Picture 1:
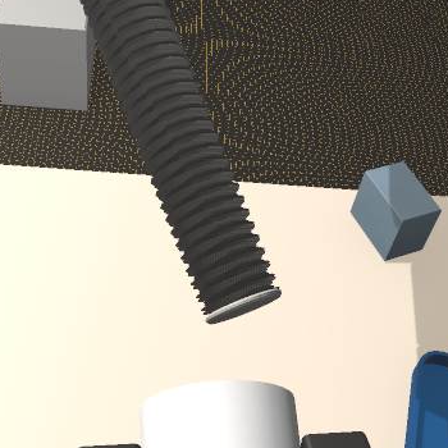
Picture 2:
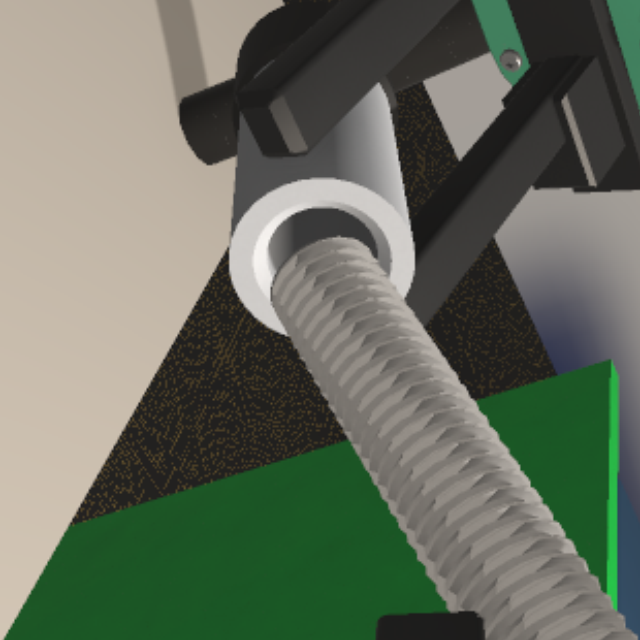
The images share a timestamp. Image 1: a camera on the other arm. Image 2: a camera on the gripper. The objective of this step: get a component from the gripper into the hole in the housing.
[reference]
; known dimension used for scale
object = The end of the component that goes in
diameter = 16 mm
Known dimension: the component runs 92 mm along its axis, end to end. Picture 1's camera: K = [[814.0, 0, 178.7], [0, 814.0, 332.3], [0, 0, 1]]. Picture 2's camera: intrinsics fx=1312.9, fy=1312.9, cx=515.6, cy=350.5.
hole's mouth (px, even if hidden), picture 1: (217, 406)
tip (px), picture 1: (244, 310)
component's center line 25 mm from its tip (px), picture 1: (197, 189)
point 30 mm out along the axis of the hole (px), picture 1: (204, 260)
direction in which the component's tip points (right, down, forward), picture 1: [0.36, 0.93, -0.10]
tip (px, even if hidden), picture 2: (321, 280)
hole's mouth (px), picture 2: (323, 263)
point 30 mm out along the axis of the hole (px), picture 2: (328, 368)
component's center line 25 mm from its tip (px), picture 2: (396, 397)
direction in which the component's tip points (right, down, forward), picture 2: [-0.47, -0.63, 0.61]
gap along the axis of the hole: 18 mm
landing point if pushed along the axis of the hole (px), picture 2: (319, 222)
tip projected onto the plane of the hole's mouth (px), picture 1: (254, 400)

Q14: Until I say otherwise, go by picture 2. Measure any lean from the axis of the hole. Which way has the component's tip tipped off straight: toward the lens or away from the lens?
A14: Toward the lens, by 12°.

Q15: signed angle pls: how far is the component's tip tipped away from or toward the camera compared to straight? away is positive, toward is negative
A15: -12°

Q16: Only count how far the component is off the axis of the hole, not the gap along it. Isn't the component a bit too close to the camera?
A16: Yes

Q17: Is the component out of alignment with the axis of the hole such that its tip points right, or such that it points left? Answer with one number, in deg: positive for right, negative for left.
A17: -21

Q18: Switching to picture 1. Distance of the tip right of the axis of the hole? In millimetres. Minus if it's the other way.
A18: +7

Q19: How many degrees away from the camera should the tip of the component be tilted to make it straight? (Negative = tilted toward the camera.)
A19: -18°

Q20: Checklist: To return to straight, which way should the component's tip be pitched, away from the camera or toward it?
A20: The tip should be pitched 18° toward the camera.
